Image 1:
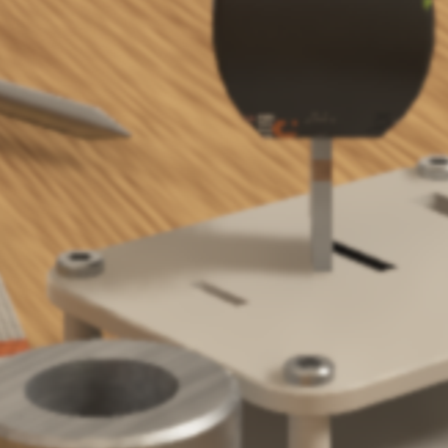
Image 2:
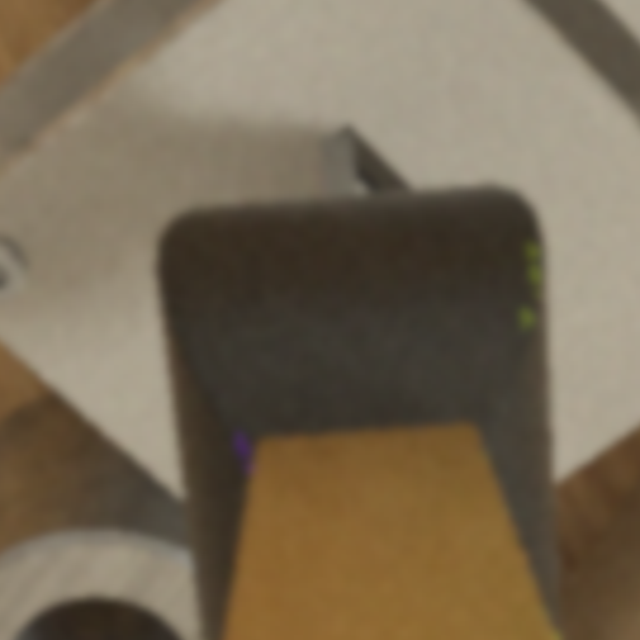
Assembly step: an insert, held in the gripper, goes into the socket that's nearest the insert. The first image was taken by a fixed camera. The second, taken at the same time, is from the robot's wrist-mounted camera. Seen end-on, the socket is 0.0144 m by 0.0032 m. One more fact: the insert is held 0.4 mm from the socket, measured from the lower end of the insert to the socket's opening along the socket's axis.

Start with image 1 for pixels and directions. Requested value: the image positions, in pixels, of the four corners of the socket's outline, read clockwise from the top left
[309, 243], [328, 237], [398, 267], [380, 272]

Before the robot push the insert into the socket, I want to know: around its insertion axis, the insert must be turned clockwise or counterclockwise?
Counterclockwise

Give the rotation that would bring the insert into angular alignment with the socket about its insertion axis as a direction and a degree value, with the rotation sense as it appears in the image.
anticlockwise 37 deg

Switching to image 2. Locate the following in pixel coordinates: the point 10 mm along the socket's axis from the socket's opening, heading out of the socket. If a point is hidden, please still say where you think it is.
[397, 249]

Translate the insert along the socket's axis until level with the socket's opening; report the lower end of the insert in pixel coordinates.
[340, 198]

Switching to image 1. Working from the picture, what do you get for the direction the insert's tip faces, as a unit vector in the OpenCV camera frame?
[-0.02, 0.91, 0.42]

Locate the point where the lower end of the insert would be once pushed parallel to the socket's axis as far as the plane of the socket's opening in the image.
[321, 257]

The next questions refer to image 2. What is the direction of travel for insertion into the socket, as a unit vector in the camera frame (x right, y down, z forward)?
[0.02, -0.43, 0.90]

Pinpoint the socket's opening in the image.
[389, 187]

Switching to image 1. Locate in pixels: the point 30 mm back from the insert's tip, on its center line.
[320, 30]

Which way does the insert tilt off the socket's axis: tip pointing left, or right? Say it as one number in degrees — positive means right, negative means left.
0

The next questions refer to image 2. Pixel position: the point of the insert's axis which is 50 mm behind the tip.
[377, 583]

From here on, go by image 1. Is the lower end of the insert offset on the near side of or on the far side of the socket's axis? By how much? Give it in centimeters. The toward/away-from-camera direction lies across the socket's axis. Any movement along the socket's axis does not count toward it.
near side, 0.08 cm

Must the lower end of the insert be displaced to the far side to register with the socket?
yes

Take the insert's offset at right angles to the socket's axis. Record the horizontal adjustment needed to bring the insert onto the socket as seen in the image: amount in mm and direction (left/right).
4.2 mm right

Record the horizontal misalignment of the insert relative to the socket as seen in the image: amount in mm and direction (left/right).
4.2 mm left

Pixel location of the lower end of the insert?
[321, 254]

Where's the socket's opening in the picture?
[354, 255]

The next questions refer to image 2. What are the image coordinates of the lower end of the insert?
[340, 200]

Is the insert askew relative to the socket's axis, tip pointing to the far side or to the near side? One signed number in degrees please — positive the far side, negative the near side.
0

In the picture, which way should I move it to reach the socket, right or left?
right
